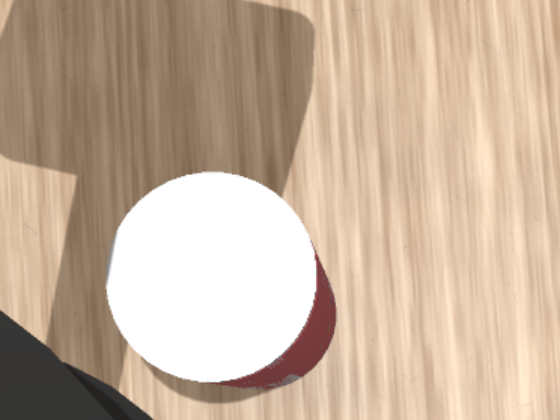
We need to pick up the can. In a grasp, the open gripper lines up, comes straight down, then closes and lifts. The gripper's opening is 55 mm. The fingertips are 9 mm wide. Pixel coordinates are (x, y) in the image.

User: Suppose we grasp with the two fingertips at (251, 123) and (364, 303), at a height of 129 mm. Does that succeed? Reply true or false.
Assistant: false
